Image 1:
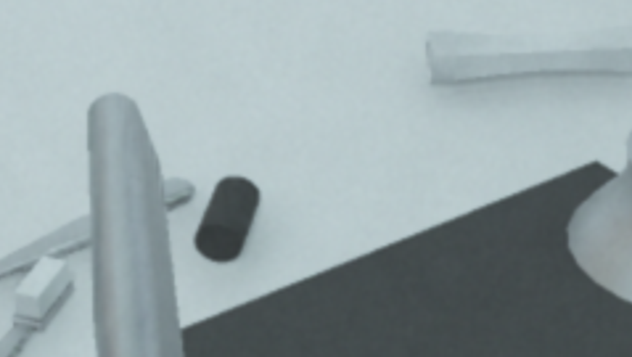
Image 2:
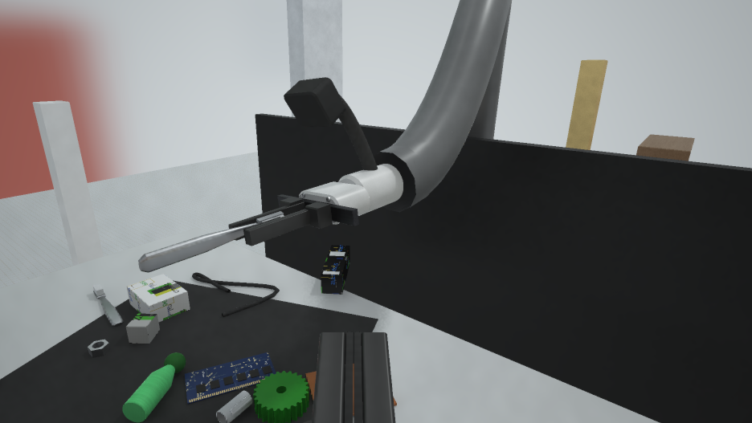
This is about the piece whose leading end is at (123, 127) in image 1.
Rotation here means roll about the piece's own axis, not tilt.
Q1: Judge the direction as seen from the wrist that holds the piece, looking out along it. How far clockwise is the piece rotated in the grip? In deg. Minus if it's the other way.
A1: -19

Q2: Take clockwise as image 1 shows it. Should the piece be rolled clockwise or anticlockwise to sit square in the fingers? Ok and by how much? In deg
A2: clockwise, 19 deg
